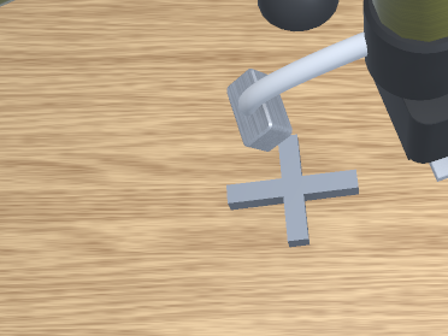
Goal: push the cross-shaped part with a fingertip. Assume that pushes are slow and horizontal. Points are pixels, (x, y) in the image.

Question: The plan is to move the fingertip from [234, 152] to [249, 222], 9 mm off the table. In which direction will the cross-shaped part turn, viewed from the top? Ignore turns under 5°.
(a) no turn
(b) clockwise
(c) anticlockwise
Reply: c
